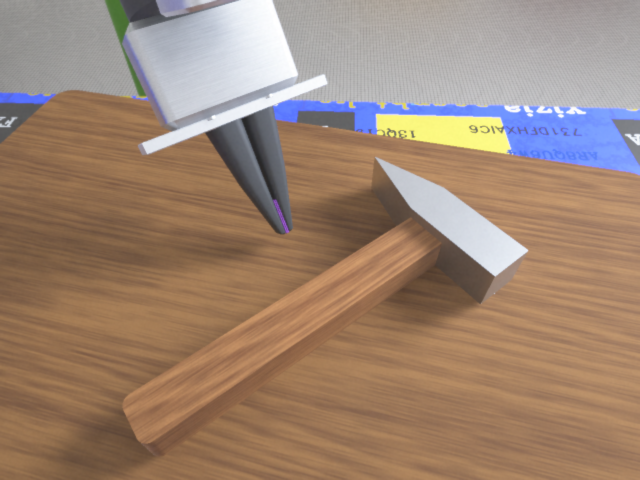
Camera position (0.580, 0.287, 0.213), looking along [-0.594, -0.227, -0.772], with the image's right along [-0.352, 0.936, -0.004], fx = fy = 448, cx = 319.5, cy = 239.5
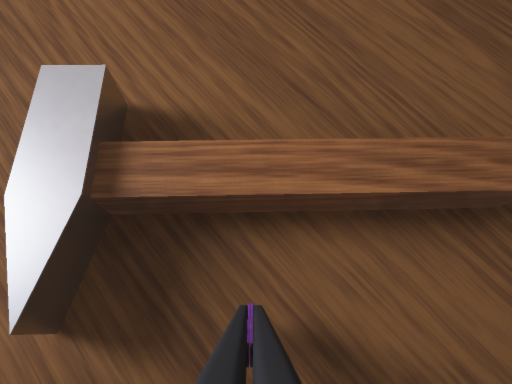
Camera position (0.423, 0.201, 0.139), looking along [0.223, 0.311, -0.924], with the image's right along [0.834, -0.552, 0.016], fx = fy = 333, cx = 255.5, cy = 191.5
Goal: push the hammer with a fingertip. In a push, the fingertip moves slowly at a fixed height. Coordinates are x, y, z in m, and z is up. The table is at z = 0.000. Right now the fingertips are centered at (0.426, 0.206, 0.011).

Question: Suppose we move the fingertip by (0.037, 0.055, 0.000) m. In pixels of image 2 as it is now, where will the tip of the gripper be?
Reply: (251, 153)

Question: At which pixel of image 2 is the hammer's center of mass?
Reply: (95, 169)

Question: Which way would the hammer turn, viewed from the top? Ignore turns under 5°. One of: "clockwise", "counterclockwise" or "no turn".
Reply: counterclockwise

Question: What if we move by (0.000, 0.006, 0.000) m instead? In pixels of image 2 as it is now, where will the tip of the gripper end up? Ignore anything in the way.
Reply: (241, 298)

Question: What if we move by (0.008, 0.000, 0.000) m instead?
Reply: (267, 302)

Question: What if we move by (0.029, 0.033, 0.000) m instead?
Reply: (264, 201)

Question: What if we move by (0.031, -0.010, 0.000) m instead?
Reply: (334, 288)
